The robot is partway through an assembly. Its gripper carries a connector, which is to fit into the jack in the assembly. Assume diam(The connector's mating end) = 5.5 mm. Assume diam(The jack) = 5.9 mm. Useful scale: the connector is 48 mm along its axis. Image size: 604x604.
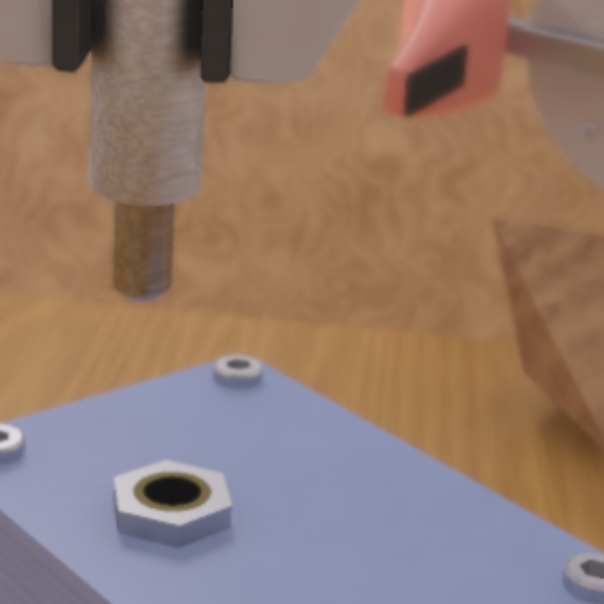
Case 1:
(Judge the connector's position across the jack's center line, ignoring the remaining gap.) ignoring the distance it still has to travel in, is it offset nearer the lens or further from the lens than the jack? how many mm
nearer the lens, 6.0 mm
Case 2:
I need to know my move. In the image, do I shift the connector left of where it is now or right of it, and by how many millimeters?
Right of it, 3.7 mm
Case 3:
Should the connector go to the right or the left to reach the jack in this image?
The right
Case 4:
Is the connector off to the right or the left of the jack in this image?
The left
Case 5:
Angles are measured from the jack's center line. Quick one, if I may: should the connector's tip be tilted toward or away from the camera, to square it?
Toward
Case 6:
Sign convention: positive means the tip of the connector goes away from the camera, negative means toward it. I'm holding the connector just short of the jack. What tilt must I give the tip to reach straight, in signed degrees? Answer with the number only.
-7
